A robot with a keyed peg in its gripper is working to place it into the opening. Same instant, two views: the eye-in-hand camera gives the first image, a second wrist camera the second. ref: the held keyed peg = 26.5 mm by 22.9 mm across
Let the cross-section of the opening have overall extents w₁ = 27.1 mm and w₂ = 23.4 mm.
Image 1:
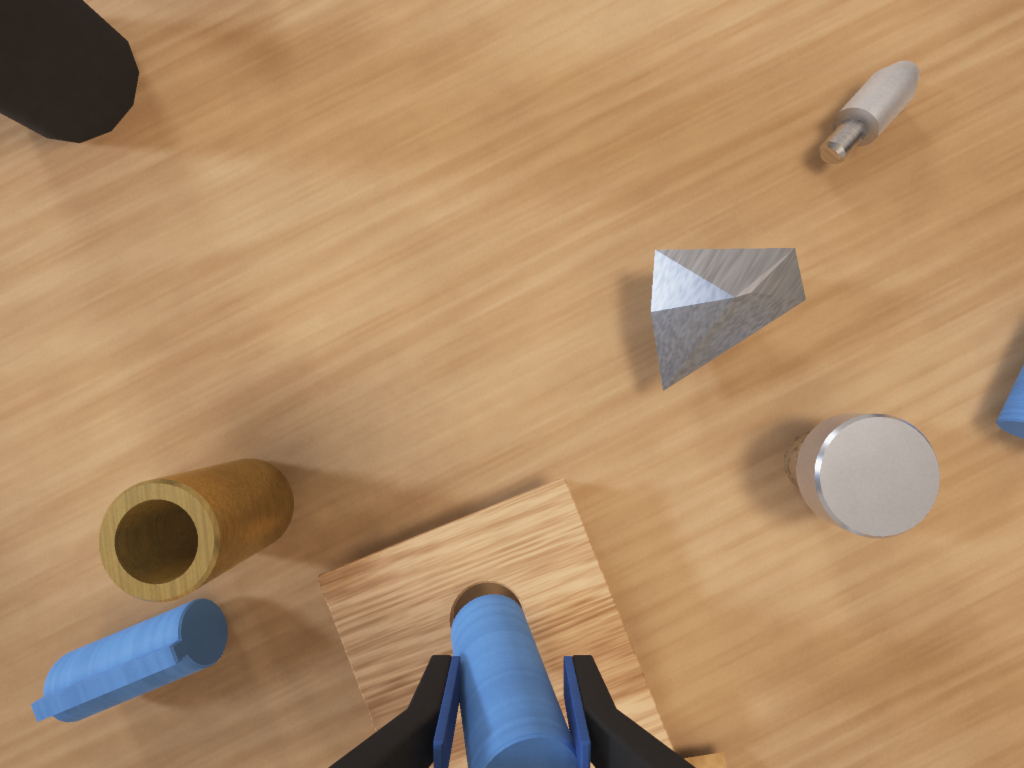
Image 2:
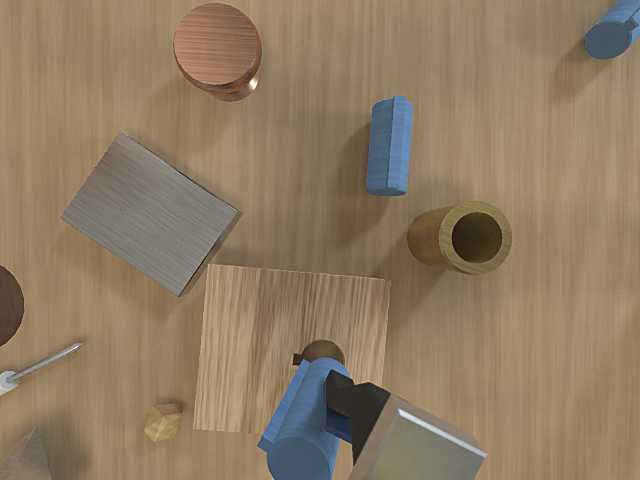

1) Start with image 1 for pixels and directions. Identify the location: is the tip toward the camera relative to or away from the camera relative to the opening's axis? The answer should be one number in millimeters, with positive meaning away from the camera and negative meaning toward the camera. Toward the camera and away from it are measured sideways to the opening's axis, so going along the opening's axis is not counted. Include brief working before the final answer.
Image 1: tip at (488, 628), opening at (488, 619)
Image 2: tip at (327, 378), opening at (321, 362)
Let g be the gap along the axis, d the offset away from image 1's camera, and s the offset to the right in image 1
s ≈ 0.5 mm
In image 1 it looks 2.3 mm out along the axis: 0.43 g + 0.9 d = 2.3
In image 2 it looks 7.4 mm out along the axis: 0.4 g - 0.57 d + 0.72 s = 7.4
Solving: g = 12.6 mm, d = -3.5 mm
=> -3.5

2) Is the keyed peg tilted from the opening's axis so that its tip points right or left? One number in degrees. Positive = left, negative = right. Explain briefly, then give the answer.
Tip at (488, 628)
30 mm back along its center line: (509, 709)
If it were straight, that would be at (481, 690)
The difference has a component of 30.3 px right
At about 4.2 px/mm, that's 30.3 / 4.2 = 7.2 mm
Its back end leans asin(7.2 / 30) = 14° that way, so its tip points left
=> 14

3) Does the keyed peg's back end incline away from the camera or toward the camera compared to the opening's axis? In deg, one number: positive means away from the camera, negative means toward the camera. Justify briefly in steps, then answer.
Tip at (488, 628)
30 mm back along its center line: (509, 709)
If it were straight, that would be at (481, 690)
The difference has a component of 17.8 px away from the camera
At about 4.26 px/mm, that's 17.8 / 4.26 = 4.2 mm
Its back end leans asin(4.2 / 30) = 8° that way, so its tip points toward the camera
=> 8

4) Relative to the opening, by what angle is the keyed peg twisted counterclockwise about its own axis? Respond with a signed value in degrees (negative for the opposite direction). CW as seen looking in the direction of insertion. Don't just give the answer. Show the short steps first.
Across its tip, its midline runs from (453, 632) to (523, 624)
Matched to the opening, that would run from (455, 644) to (521, 612)
So it's rolled about 22° clockwise
=> -22

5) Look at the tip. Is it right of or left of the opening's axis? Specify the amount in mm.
right, 0.5 mm

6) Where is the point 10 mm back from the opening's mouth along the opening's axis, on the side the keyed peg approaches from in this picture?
(486, 635)

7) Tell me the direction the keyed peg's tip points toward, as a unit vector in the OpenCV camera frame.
[-0.21, -0.14, 0.97]

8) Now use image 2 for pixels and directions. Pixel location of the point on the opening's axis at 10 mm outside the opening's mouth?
(322, 371)

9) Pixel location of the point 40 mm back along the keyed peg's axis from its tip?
(305, 444)

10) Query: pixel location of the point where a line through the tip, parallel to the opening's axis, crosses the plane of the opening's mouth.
(326, 367)

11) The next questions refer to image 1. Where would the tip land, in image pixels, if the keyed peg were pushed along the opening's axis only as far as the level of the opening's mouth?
(491, 609)

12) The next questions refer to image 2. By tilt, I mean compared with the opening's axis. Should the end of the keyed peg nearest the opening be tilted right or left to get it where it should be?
left

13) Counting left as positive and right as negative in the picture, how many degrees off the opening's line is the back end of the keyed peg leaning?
15°
